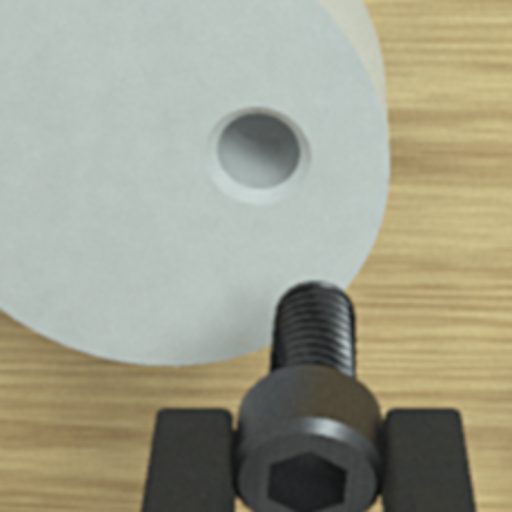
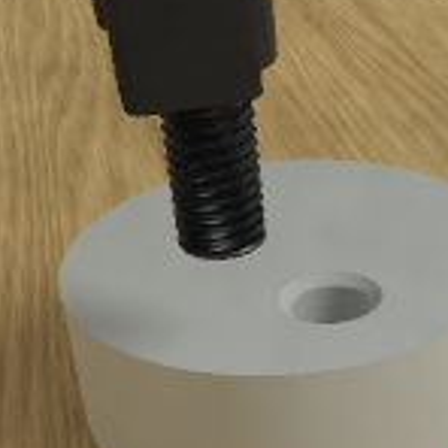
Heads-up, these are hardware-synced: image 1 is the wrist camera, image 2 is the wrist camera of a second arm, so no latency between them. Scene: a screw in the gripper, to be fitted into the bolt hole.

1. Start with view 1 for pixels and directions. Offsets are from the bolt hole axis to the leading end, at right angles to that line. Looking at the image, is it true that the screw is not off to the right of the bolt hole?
No
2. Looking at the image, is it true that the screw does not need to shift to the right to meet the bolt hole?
Yes
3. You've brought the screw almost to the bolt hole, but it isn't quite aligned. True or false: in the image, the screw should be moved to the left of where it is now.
True
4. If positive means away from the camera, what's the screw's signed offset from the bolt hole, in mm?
+15.2 mm
